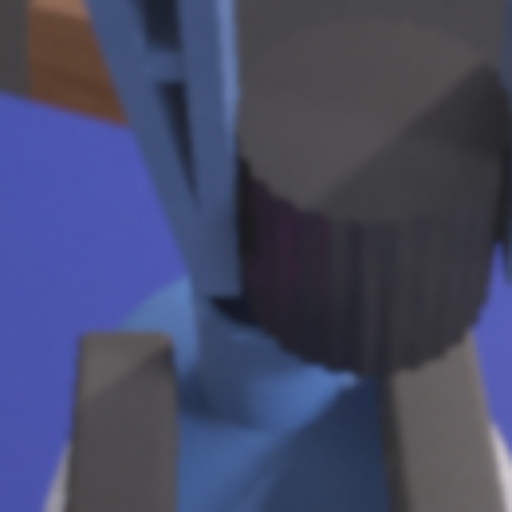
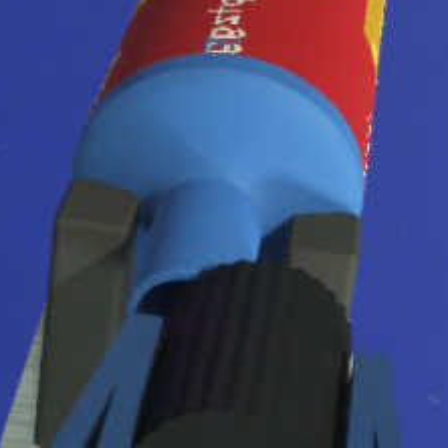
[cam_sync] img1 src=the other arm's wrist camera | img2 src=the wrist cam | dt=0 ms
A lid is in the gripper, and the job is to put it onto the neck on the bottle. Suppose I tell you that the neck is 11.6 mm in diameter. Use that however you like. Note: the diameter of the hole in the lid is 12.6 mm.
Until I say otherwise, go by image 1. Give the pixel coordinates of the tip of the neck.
(266, 278)

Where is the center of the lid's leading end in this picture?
(367, 276)

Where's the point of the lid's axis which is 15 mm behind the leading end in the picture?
(372, 152)

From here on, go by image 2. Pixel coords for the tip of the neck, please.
(184, 318)

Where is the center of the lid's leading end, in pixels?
(259, 334)

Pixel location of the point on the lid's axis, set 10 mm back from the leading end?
(244, 411)

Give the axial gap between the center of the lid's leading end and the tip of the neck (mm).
0.2 mm

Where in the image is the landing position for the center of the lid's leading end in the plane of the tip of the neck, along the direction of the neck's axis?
(259, 333)

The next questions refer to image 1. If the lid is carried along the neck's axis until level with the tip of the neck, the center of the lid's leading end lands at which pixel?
(367, 277)

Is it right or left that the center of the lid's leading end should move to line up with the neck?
Left

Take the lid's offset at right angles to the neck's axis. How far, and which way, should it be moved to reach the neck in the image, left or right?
7.5 mm left

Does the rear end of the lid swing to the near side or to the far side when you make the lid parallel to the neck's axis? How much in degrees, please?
0.0°
